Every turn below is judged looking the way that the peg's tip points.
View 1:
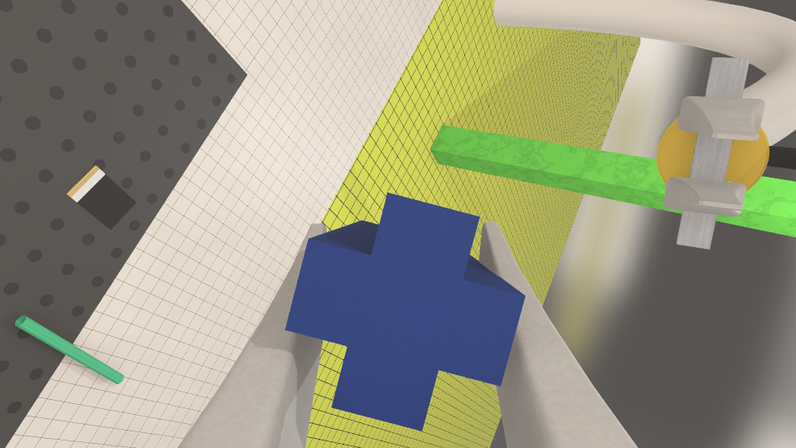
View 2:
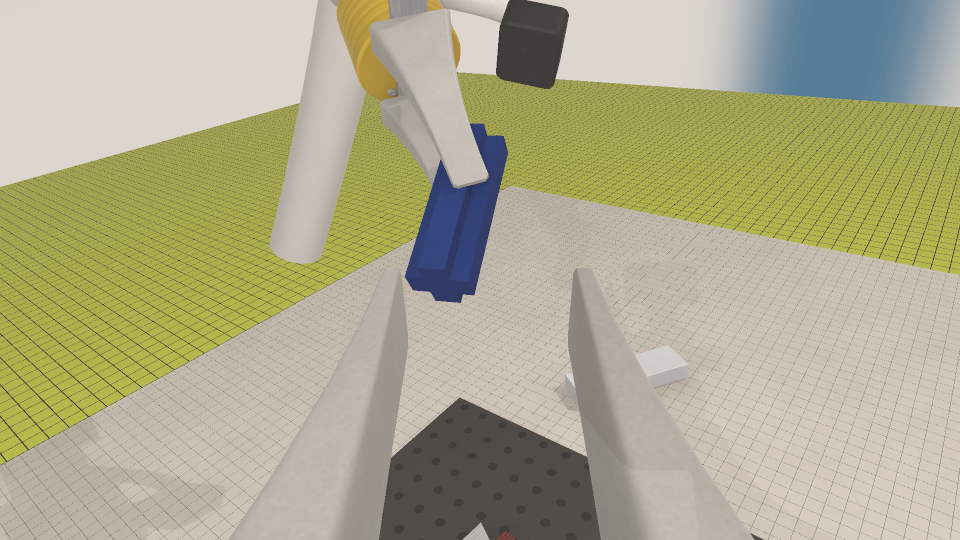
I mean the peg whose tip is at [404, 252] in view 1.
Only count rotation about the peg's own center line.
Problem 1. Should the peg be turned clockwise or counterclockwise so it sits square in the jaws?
counterclockwise
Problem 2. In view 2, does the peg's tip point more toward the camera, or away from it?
toward
